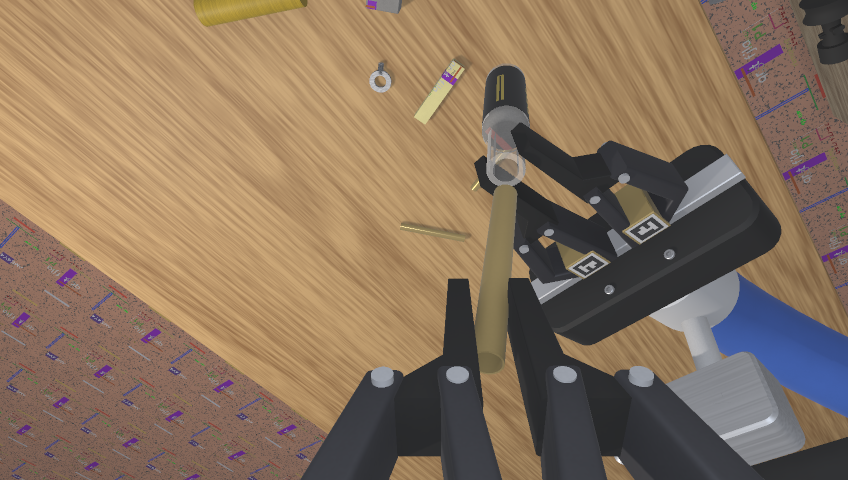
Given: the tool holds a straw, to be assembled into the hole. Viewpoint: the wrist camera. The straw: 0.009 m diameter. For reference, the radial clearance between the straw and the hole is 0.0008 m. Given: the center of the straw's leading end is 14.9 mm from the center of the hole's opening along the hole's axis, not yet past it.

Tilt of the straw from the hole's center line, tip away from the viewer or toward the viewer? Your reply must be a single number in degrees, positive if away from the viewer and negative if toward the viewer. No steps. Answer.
0

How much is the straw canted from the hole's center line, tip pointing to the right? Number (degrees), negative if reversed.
3

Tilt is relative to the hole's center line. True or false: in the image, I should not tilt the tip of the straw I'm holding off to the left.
False

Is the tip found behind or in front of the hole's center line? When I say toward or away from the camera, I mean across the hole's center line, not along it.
Behind
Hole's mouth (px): (505, 170)
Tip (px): (505, 194)
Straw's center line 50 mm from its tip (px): (496, 279)
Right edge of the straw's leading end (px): (517, 194)
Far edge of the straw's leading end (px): (505, 204)
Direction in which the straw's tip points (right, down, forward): [0.18, -0.59, 0.79]
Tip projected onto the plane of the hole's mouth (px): (505, 175)
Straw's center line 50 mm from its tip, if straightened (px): (505, 280)
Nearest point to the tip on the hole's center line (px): (506, 189)
